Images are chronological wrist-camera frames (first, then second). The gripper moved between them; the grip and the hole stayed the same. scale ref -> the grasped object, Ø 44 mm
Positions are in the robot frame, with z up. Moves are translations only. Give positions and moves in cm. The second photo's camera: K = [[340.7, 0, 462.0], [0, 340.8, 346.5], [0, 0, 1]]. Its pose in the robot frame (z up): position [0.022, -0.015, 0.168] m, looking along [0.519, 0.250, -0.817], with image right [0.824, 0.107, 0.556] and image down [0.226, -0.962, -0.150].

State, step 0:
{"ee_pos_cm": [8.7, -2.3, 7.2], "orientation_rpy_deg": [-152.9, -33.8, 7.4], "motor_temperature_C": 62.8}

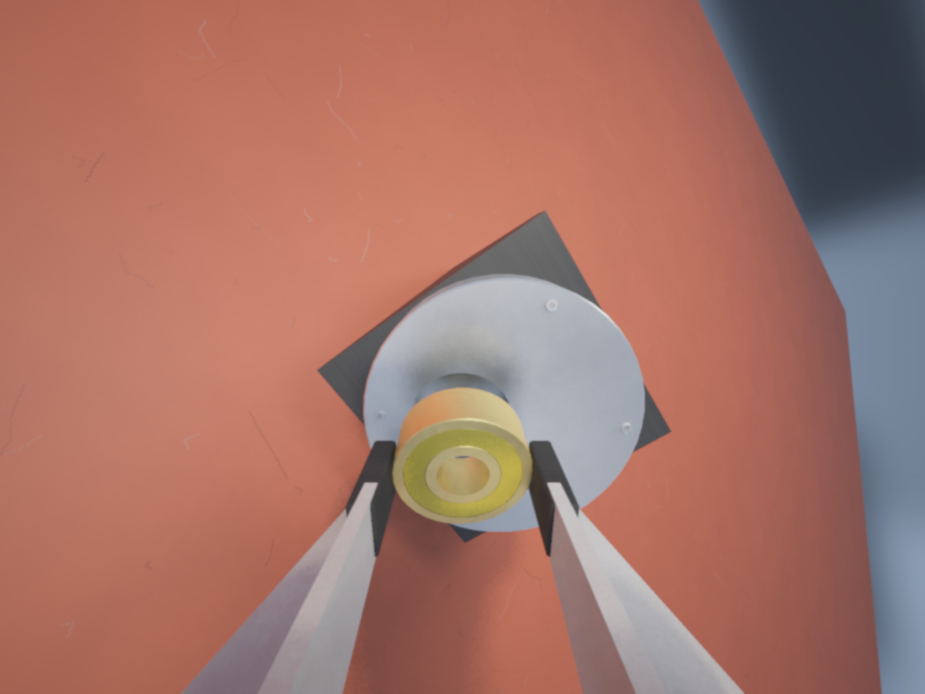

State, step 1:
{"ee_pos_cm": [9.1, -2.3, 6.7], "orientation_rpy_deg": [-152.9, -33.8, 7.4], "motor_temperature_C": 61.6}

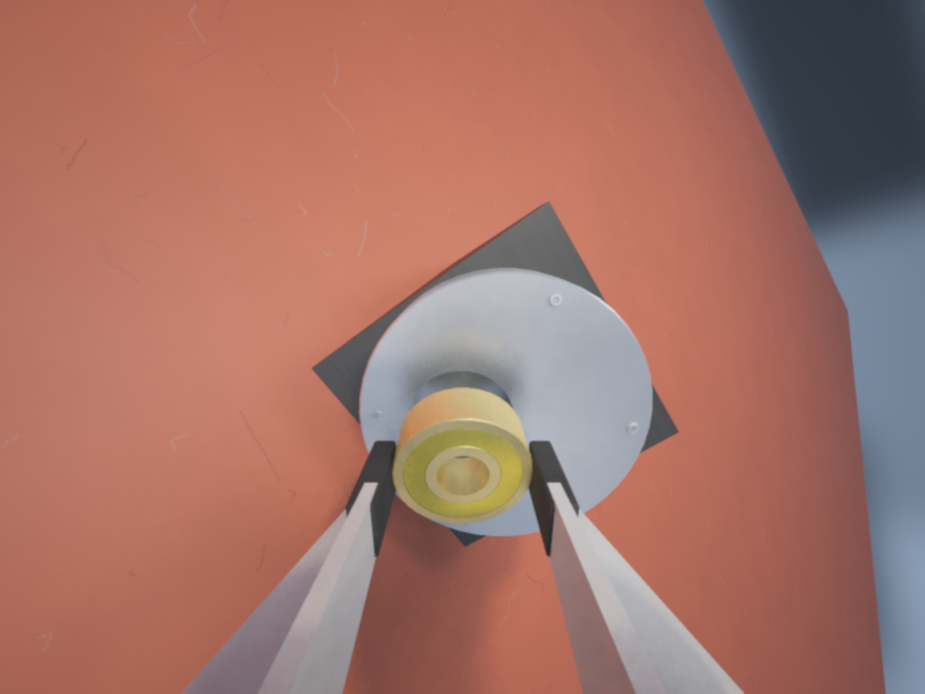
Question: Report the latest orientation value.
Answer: [-152.9, -33.8, 7.4]
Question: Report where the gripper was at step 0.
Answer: [8.7, -2.3, 7.2]
